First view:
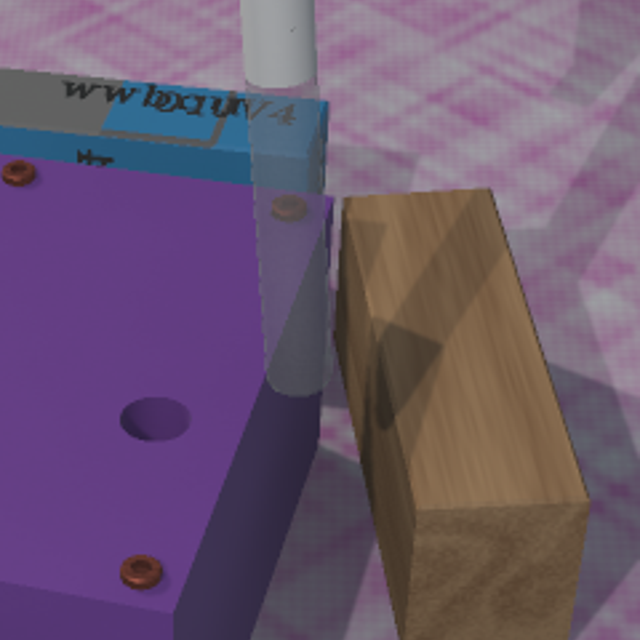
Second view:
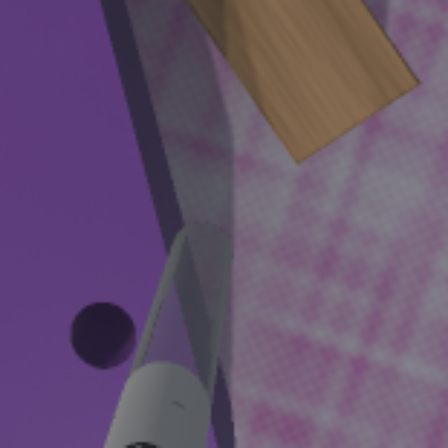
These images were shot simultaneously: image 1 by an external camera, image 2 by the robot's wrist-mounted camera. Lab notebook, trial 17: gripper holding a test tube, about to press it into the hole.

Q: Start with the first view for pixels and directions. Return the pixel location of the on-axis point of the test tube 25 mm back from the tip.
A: (289, 219)
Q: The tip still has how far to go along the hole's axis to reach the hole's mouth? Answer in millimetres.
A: 3.0 mm
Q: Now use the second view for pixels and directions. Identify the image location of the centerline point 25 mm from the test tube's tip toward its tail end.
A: (186, 321)
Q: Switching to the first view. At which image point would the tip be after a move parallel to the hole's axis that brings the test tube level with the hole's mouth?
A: (298, 396)
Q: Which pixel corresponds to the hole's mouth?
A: (155, 419)
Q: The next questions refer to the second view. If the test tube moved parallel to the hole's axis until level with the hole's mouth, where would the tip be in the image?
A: (202, 244)
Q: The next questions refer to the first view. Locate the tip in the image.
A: (299, 379)
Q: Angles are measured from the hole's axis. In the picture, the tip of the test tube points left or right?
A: right
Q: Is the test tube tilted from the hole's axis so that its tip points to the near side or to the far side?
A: Near side
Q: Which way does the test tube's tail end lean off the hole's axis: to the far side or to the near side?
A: Far side
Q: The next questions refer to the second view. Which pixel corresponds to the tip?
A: (202, 250)
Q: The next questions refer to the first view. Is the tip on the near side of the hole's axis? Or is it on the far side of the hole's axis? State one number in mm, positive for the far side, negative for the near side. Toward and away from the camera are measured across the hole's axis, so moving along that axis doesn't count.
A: 5.3
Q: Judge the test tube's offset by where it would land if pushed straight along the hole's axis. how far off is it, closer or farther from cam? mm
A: farther, 5.3 mm
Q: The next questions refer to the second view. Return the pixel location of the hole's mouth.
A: (103, 335)
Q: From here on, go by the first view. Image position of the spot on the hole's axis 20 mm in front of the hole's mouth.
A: (155, 298)
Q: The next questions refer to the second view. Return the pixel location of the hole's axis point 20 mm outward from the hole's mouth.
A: (91, 401)
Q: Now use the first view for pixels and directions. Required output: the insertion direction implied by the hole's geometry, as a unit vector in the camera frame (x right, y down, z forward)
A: [0.10, 0.73, 0.67]
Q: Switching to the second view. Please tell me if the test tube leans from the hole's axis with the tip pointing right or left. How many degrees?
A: 5.7 degrees right
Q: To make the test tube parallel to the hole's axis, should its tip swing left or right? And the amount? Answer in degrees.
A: 5.7 degrees left
